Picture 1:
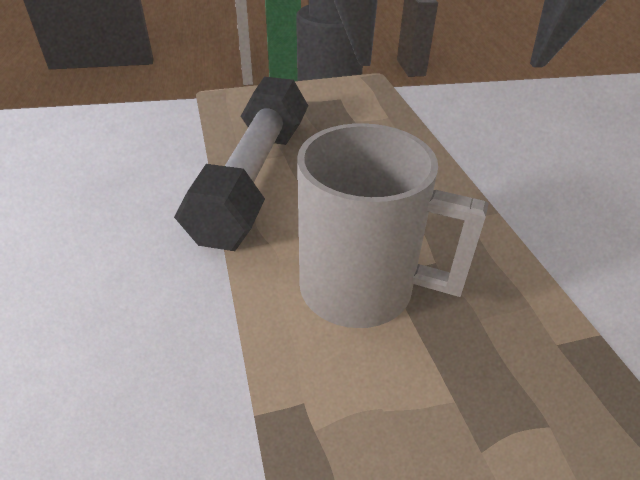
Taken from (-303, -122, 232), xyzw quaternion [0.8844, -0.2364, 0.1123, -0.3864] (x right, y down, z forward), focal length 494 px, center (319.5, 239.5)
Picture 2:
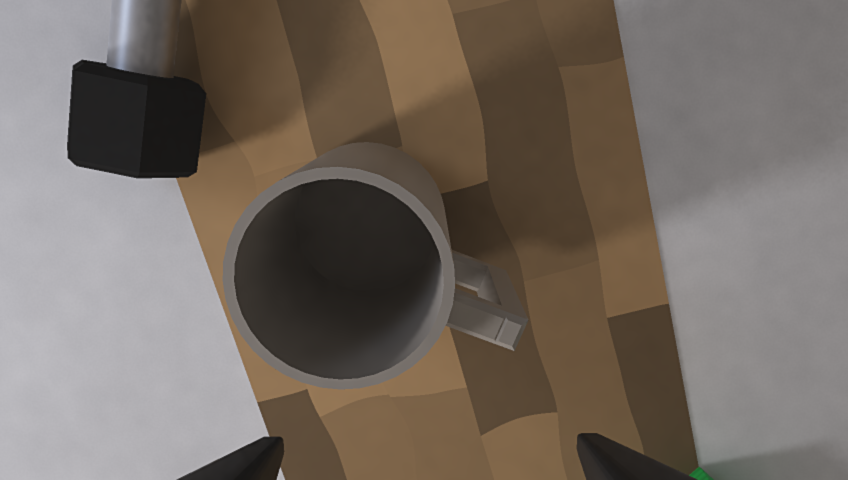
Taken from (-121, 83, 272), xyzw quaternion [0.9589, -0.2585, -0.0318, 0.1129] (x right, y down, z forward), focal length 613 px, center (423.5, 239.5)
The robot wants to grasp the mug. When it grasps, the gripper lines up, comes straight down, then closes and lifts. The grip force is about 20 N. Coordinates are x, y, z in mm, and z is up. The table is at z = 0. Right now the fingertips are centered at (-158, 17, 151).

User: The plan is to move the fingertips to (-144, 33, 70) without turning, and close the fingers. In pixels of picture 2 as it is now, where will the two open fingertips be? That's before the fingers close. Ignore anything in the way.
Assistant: (348, 258) and (537, 256)

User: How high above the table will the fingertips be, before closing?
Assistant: 70 mm

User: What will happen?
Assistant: It's held firmly, and lifts cleanly.

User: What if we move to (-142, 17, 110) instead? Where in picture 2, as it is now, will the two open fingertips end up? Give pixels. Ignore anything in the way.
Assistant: (363, 339) and (592, 337)

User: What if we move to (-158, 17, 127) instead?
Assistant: (304, 395) and (555, 392)

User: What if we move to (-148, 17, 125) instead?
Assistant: (338, 373) and (587, 370)

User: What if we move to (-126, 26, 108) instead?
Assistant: (396, 284) and (628, 281)

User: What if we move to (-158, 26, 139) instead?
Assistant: (274, 387) and (547, 384)

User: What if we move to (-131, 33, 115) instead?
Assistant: (368, 279) and (611, 276)
